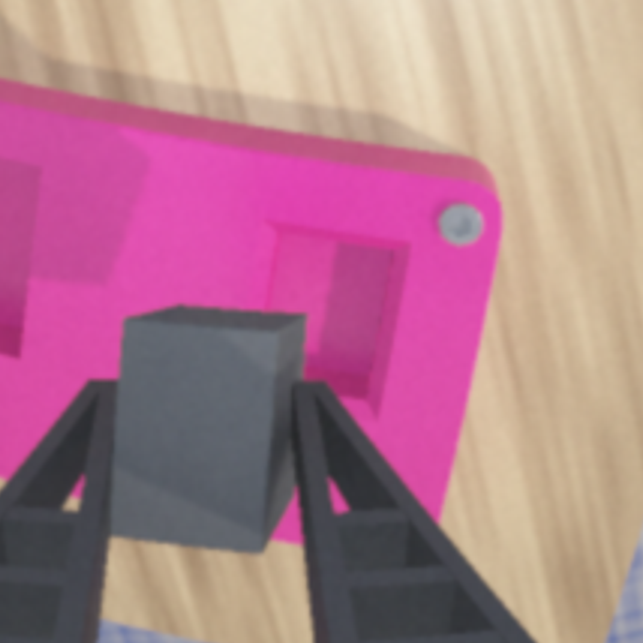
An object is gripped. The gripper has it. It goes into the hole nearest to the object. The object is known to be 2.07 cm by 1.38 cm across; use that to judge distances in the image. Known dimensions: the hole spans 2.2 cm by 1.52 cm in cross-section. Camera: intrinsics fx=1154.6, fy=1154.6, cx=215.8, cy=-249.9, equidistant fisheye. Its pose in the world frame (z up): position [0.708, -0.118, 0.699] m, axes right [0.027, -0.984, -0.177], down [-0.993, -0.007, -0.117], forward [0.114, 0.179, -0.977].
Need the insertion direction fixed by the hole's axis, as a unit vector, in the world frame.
[0.00, 0.00, -1.00]

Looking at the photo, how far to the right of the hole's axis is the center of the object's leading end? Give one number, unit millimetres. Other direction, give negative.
-6

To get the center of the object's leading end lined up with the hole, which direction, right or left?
right

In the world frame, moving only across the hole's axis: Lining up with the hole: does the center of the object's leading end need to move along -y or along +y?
-y

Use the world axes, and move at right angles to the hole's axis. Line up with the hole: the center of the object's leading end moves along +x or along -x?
-x

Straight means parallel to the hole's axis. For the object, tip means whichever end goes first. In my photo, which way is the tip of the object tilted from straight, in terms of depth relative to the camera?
Away from the camera

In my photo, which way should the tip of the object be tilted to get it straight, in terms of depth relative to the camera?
Toward the camera

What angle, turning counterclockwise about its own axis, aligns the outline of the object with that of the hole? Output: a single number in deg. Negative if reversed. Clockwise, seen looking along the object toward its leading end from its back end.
-7

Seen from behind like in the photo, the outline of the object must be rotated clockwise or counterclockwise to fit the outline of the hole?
clockwise

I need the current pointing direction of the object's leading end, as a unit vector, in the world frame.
[-0.29, -0.02, -0.96]

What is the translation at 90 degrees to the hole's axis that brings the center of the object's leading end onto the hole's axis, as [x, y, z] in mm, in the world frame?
[-0.8, -6.5, 0.0]

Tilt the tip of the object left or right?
Left

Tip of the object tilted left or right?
Right

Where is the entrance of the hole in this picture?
[320, 323]

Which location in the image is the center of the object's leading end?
[236, 401]

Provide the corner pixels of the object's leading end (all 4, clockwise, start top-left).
[179, 303], [307, 312], [294, 496], [166, 484]

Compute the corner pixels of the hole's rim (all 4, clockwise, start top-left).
[274, 236], [393, 254], [365, 407], [249, 388]

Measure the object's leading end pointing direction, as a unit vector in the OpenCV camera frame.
[0.18, 0.40, 0.90]

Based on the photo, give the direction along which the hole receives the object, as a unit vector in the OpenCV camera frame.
[0.18, 0.12, 0.98]

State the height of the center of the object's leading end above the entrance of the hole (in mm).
27

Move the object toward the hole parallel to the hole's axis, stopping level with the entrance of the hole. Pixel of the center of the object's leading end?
[270, 314]

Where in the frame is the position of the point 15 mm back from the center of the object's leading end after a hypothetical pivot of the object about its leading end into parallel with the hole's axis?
[210, 464]
